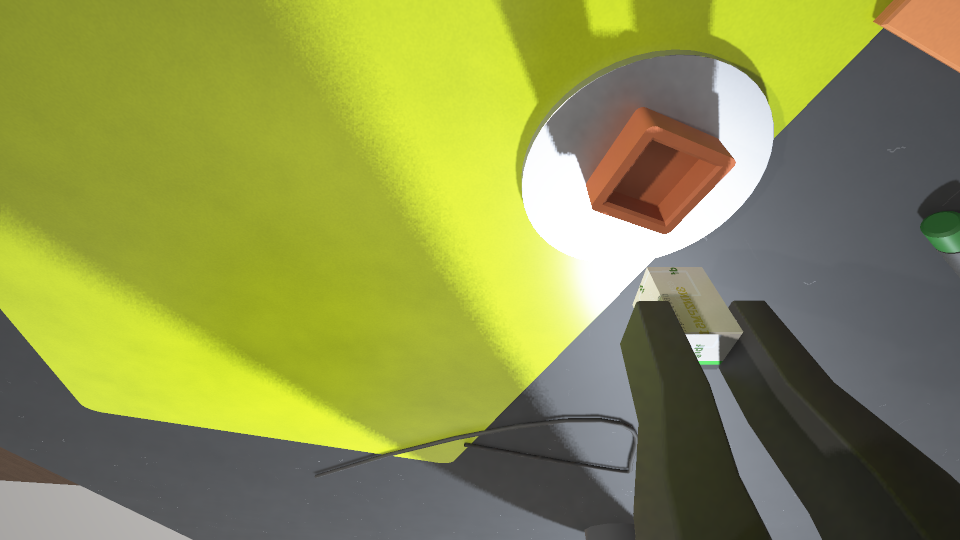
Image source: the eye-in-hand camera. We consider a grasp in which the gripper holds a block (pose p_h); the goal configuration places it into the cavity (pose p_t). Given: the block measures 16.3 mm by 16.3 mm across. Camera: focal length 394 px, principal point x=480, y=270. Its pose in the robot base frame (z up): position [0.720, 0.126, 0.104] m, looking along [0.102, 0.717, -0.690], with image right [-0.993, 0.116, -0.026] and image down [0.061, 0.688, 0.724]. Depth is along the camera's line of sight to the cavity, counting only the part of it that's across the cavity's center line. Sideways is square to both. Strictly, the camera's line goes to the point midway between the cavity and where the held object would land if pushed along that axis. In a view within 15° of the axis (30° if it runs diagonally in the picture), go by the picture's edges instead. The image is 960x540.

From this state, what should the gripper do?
Tilt the block's tail end 3.9° to the left and 2.3° further from the camera, pivoting on its tip. Twist it 20.7° clockwise, as seen from its tail end. Shift the block 9.1 mm to the right and 31.4 mm nearer to the camera. Then slide it straight in.
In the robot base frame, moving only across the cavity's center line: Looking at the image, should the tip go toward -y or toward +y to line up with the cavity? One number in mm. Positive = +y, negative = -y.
-32.1
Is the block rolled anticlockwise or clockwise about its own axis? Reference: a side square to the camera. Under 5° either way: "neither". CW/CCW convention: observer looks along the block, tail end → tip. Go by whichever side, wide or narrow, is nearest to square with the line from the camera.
clockwise
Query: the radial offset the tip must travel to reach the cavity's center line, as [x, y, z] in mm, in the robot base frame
[6.0, -32.1, 0.0]
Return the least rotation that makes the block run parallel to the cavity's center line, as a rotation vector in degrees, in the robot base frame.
[-4, 2, 0]
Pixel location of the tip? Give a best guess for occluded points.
x=665, y=285
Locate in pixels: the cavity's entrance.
x=659, y=186
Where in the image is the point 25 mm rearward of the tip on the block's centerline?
x=698, y=352
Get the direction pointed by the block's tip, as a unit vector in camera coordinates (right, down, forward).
[-0.01, -0.67, 0.74]
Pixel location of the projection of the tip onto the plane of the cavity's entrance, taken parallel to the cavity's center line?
x=658, y=268
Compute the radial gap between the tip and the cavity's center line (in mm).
32.7 mm
